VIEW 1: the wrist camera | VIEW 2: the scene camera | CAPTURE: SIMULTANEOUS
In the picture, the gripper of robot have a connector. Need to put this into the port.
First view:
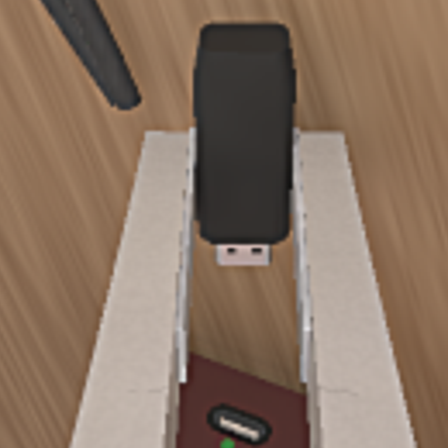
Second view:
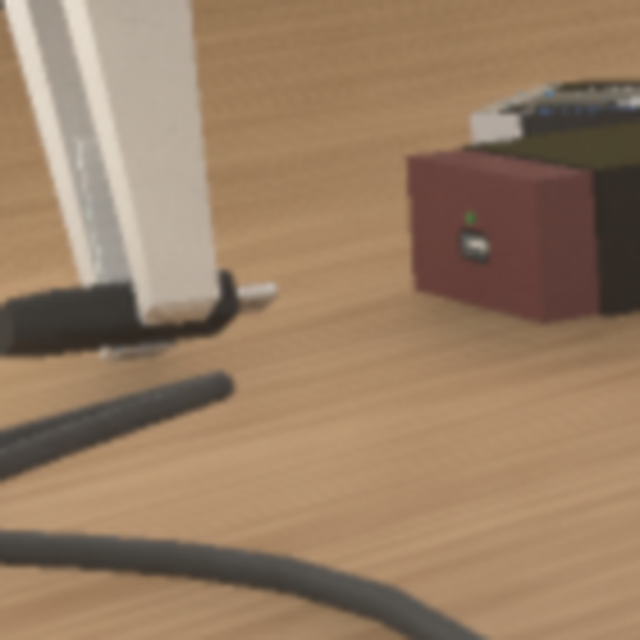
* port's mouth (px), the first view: (238, 424)
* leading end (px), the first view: (243, 260)
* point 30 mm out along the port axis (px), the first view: (236, 294)
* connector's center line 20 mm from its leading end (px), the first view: (244, 158)
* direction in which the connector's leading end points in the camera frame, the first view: [0.00, 0.84, 0.54]
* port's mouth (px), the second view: (474, 245)
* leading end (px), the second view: (269, 297)
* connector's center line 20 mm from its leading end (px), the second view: (139, 312)
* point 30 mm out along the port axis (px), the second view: (292, 272)
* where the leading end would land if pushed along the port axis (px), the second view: (475, 266)
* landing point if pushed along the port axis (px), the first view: (245, 408)

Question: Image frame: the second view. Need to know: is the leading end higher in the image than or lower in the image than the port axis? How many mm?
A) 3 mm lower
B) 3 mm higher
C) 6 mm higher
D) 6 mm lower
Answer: A

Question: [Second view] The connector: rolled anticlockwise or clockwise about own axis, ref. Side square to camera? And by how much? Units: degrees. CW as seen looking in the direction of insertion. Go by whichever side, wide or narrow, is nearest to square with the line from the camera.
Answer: Unclear from this view: probably between 5 degrees clockwise and 34 degrees anticlockwise. A closer look or another angle would help.

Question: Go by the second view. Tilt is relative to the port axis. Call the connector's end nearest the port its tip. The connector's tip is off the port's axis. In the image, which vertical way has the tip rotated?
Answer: Down

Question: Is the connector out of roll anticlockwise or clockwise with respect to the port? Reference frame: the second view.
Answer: anticlockwise

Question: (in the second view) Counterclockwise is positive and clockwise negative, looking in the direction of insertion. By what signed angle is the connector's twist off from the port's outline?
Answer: +24°

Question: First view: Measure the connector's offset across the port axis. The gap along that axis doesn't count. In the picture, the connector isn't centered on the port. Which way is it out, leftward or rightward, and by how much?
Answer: Rightward, 1 mm

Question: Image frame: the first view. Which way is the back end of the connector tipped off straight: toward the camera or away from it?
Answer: The back end is tipped toward the camera.
